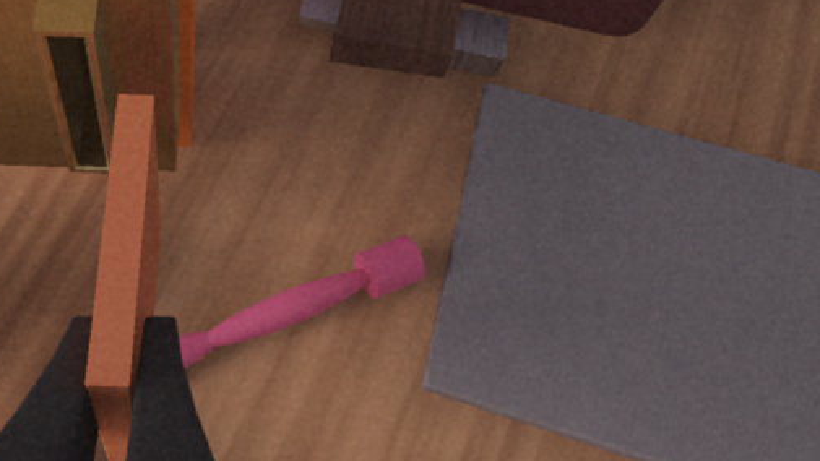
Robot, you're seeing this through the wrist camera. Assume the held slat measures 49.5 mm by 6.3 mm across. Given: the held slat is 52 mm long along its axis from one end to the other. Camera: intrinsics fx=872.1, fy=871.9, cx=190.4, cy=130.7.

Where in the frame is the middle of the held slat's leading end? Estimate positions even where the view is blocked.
[141, 167]
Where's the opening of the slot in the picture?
[79, 111]
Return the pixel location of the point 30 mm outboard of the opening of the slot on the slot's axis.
[62, 253]
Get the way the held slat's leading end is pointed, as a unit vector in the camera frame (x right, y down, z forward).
[0.04, -0.83, 0.56]
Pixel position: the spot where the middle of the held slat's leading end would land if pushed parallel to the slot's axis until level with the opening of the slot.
[144, 131]
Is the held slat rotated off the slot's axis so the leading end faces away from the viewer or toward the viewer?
away
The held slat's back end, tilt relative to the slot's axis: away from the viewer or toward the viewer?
toward
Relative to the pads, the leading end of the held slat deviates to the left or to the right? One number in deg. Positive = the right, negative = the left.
3
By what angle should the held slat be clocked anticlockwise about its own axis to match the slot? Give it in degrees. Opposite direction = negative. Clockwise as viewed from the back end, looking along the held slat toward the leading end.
0
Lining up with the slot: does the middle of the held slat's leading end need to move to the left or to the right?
left
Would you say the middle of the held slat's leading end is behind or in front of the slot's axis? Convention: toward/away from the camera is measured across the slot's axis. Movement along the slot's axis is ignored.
behind
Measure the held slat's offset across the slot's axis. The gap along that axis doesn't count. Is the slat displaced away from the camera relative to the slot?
Yes
